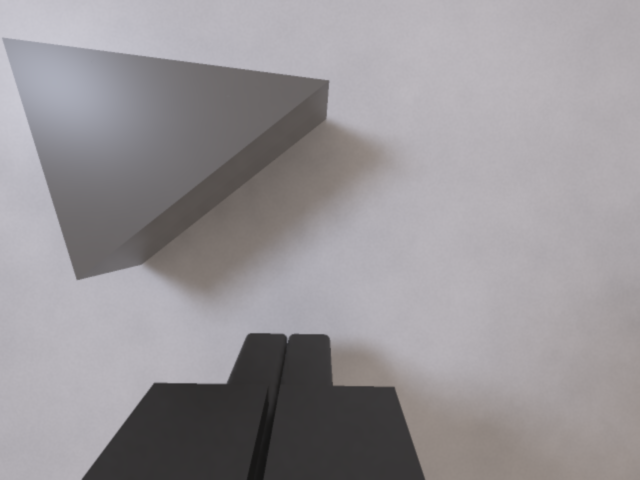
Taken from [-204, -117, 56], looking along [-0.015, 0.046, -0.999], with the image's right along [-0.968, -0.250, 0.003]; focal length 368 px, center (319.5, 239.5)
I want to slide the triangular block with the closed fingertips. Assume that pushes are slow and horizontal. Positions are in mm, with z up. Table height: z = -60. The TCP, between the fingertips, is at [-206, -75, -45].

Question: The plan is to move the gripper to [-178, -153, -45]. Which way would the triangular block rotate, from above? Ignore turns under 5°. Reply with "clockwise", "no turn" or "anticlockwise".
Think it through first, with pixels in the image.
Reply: The push goes from [288, 367] to [258, 67].
In the image, it goes mostly up.
The center of mass is at [164, 147].
The push's line passes right of the center of mass.
Pushing up, right of the center of mass, turns it counterclockwise.
Answer: anticlockwise
